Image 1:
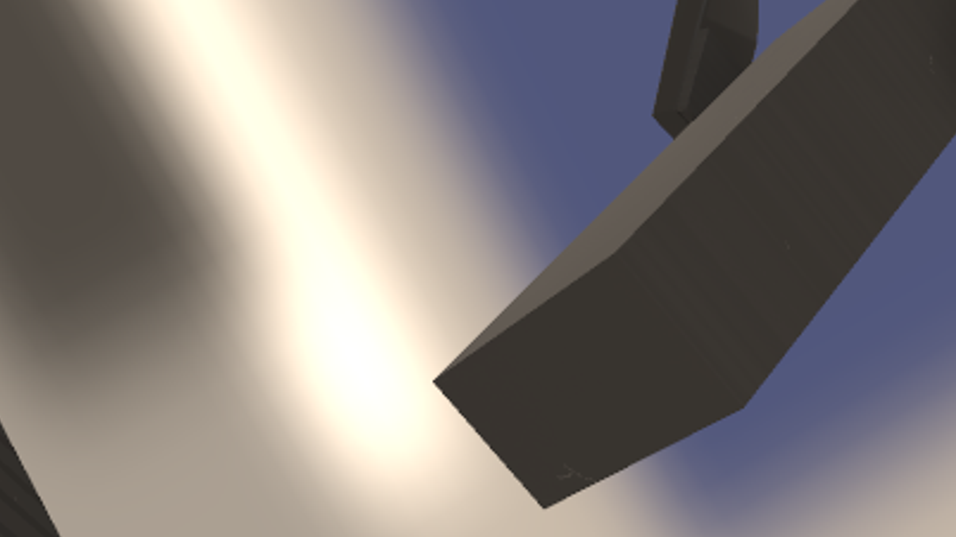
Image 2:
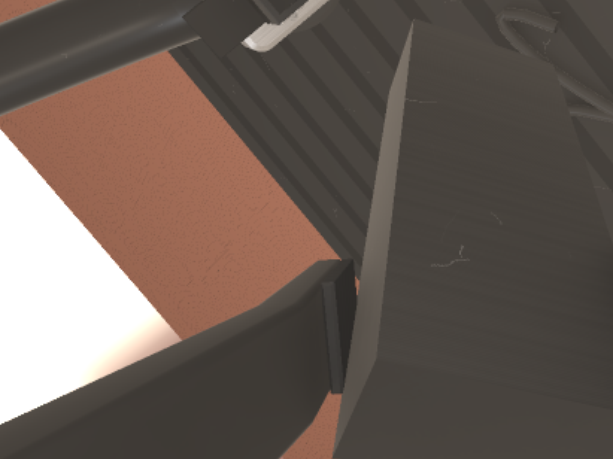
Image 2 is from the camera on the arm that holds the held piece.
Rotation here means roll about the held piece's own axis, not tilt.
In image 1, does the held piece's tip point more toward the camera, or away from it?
Toward

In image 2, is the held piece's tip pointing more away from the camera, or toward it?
Away

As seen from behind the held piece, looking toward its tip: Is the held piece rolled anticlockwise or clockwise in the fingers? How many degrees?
24° clockwise

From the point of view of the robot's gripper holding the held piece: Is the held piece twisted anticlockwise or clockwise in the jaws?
Clockwise
